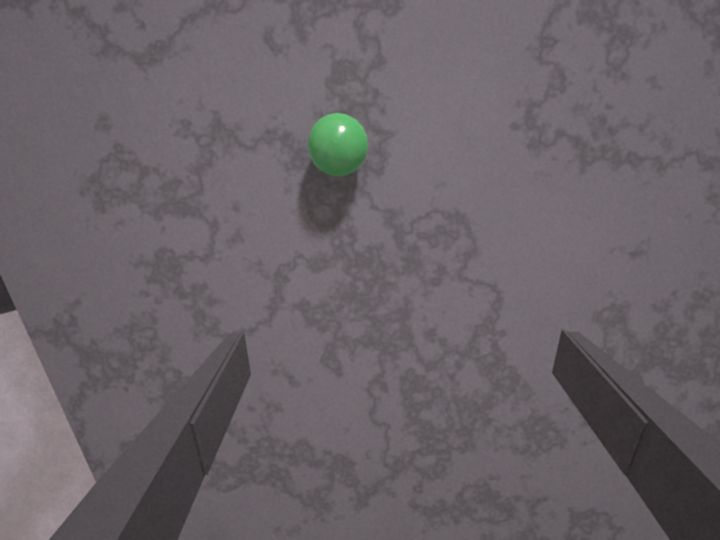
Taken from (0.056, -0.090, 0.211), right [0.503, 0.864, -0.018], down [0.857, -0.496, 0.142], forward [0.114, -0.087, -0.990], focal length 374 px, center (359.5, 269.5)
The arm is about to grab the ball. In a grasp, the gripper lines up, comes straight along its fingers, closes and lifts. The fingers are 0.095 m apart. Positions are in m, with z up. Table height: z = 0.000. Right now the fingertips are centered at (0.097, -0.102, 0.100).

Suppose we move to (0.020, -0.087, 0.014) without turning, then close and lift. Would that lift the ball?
Yes.

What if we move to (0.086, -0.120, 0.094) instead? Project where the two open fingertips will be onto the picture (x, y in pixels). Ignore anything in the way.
(187, 345) and (479, 343)

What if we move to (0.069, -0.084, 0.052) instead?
(283, 237) and (508, 234)

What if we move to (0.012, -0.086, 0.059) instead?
(198, 112) and (442, 107)

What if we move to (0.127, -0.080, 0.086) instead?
(357, 377) and (631, 376)
